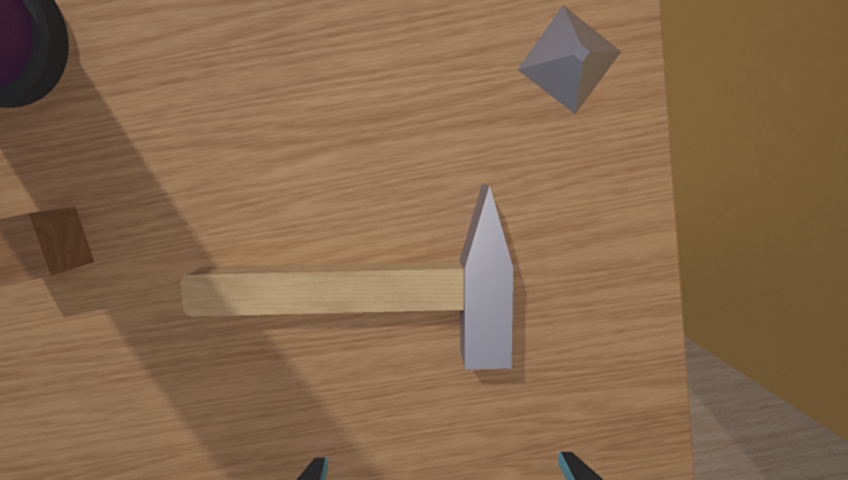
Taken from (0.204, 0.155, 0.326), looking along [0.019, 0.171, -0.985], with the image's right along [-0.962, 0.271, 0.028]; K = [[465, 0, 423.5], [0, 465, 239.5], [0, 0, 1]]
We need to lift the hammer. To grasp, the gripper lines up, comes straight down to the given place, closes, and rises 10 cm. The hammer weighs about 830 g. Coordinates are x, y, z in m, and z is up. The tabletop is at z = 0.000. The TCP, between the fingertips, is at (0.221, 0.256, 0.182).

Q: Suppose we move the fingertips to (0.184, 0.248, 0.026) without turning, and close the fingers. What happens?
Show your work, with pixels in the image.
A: Open fingertips: (418, 288) and (536, 286)
Their height above the table: 0.026 m
Way in: clear.
The fingers overlap it by 0.006 m from their tips.
Width at the pads: 0.031 m
Once gripped, the pads press on it head-on.
Weight: about 830 g
Center of mass: (470, 291), 0.012 m horizontally from the middle of where it's gripped
The pads can hold that.
Answer: It's held firmly, and lifts cleanly.

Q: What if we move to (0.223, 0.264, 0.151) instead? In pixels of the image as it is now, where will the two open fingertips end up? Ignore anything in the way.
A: (342, 432) and (534, 427)

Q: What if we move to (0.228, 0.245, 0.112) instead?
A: (333, 353) and (495, 350)

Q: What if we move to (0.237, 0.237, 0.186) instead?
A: (262, 433) and (502, 427)
